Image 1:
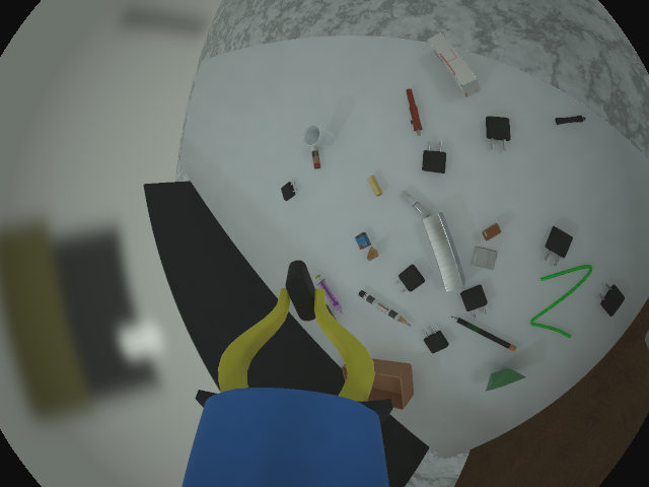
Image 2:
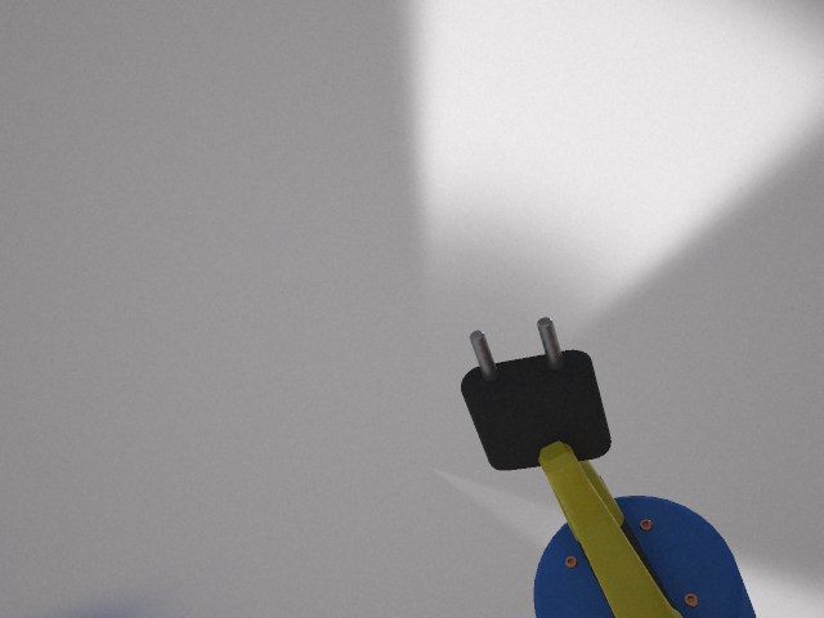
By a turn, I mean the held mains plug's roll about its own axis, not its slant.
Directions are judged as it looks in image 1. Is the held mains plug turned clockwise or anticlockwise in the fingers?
Anticlockwise
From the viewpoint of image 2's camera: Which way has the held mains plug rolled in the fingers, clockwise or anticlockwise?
Clockwise
